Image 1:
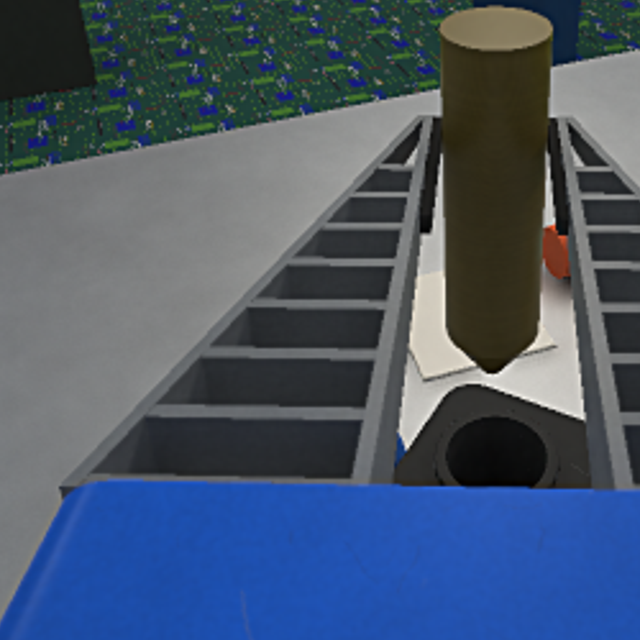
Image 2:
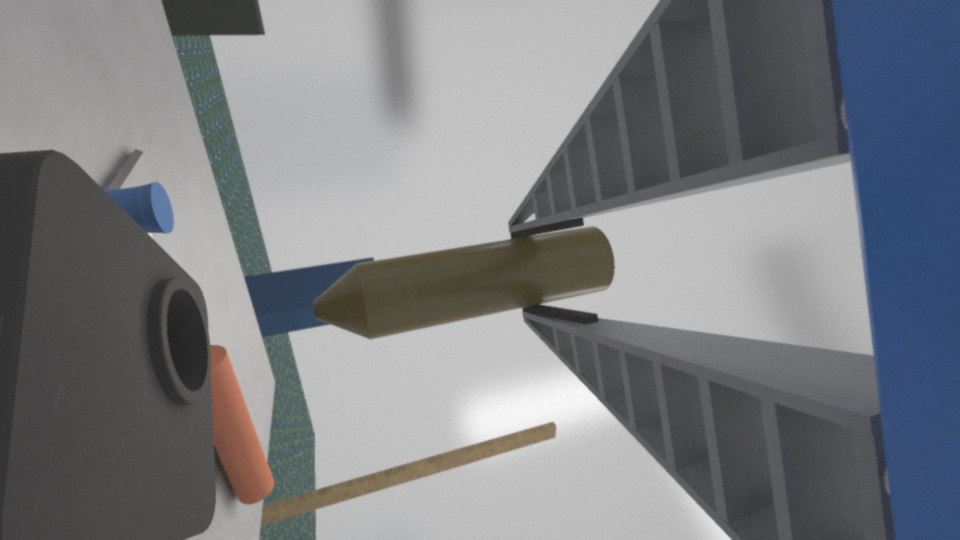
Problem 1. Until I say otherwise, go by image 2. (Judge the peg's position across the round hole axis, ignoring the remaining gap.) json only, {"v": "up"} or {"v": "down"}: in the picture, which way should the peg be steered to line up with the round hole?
{"v": "down"}
